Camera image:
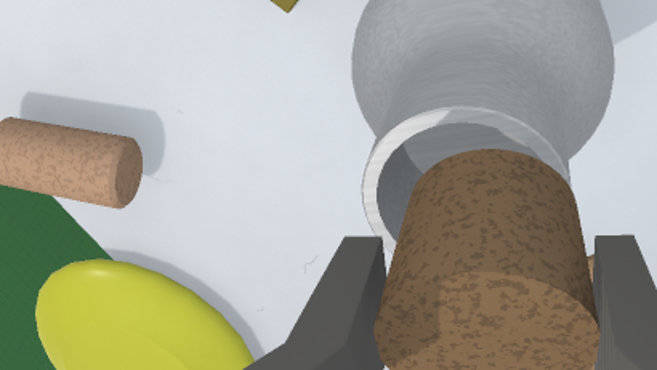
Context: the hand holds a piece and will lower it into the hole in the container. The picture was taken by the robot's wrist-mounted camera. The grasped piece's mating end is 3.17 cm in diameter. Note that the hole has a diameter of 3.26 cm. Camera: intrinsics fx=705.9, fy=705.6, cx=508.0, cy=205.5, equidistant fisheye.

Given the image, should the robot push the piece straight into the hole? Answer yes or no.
No. Tilt the piece's back end 9 degrees to the near side, pivoting on its leading end. Shift the piece 0.50 cm left and 0.09 cm to the far side. Then slide it straight in.
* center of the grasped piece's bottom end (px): (492, 215)
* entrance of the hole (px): (465, 202)
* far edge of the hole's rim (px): (460, 272)
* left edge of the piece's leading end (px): (409, 208)
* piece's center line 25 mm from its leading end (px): (487, 329)
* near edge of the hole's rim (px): (472, 123)
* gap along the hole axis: 0.44 cm
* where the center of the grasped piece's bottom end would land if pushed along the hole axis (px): (493, 201)
